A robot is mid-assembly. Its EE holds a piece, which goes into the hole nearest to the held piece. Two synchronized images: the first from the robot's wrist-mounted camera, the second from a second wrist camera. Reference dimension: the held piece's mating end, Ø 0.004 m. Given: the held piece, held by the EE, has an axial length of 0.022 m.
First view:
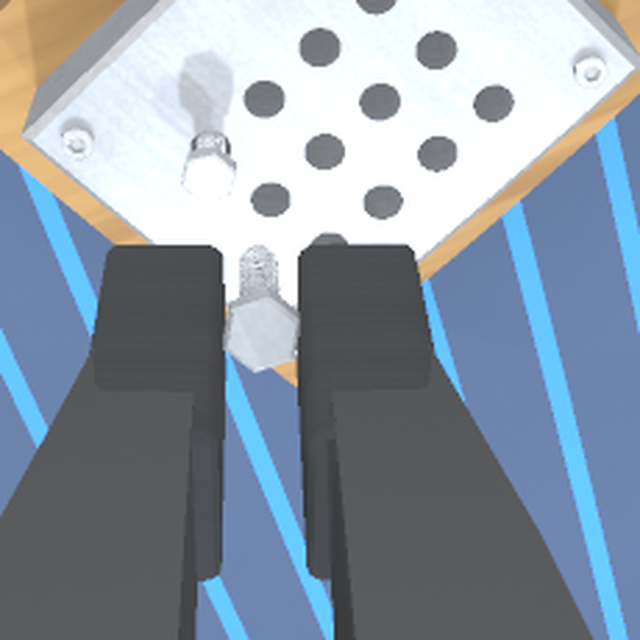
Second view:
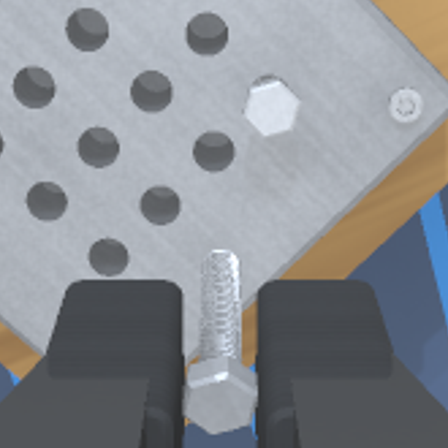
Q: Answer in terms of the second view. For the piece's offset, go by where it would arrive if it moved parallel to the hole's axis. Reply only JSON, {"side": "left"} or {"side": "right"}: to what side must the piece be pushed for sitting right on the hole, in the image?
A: {"side": "left"}
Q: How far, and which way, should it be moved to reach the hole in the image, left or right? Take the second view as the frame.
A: 1 mm left
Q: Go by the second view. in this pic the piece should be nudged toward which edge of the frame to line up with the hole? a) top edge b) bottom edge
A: a
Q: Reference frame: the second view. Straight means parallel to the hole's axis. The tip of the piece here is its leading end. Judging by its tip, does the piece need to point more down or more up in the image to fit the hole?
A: down
